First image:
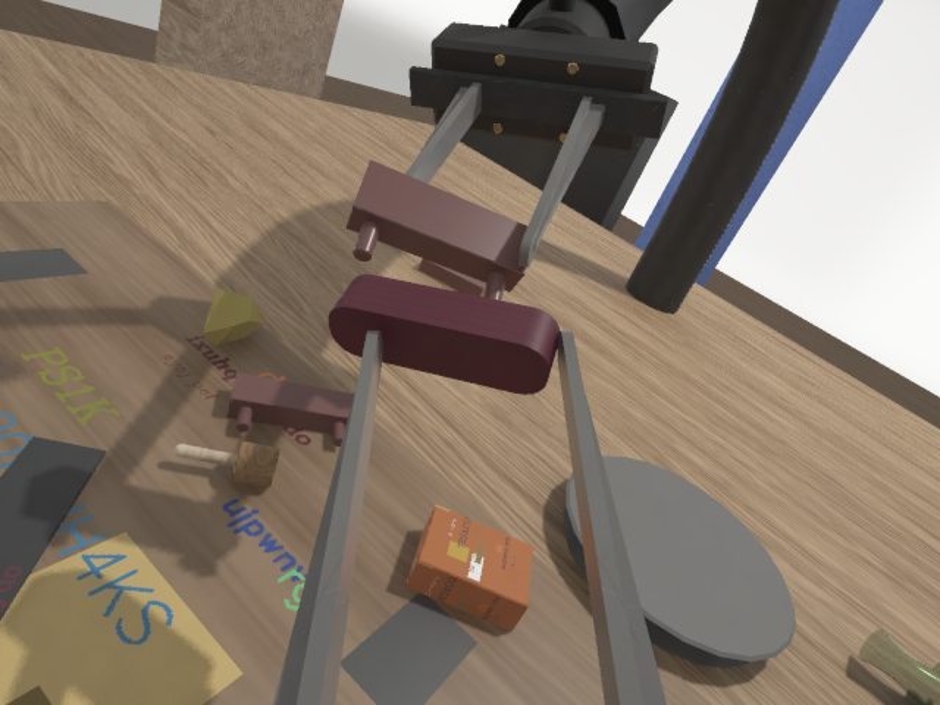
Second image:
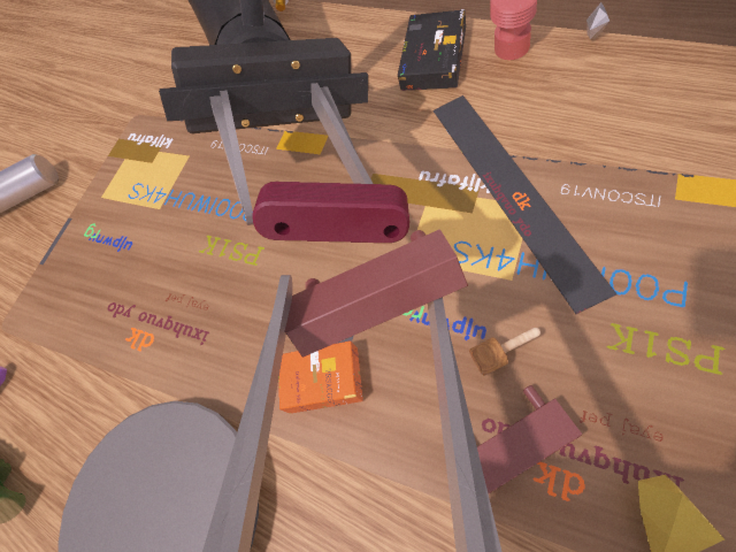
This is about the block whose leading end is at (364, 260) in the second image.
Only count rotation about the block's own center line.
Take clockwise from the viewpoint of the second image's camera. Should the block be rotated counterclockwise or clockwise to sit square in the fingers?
clockwise
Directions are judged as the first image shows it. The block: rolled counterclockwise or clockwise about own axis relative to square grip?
clockwise
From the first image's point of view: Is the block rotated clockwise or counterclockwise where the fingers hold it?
clockwise
